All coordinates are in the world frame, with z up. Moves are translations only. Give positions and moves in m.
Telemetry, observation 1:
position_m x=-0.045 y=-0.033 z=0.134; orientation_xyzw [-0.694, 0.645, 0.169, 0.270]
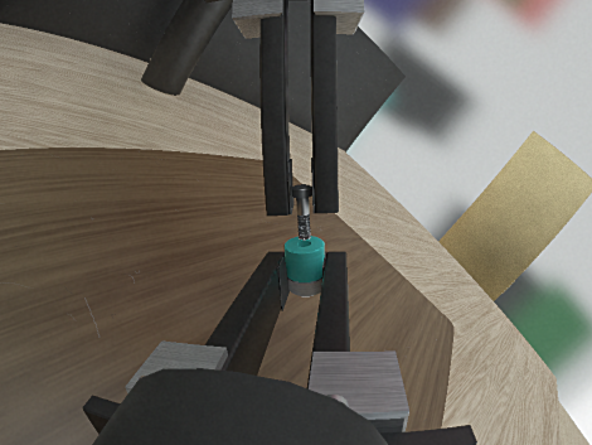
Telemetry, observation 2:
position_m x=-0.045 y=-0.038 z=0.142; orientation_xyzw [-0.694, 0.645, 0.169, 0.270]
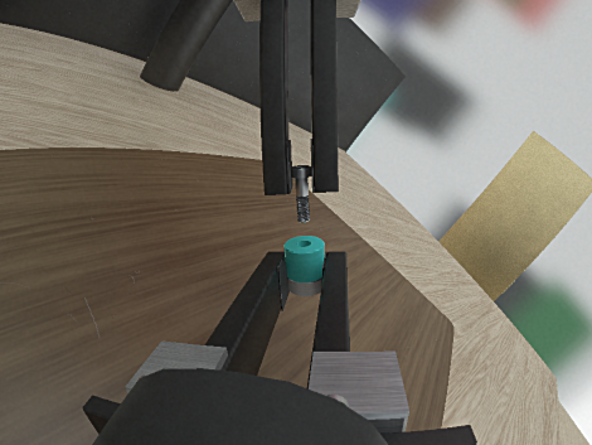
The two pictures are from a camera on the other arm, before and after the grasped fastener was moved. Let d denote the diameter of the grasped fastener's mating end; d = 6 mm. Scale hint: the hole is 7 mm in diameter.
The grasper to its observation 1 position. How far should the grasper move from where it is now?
x=0.000 y=0.005 z=-0.008
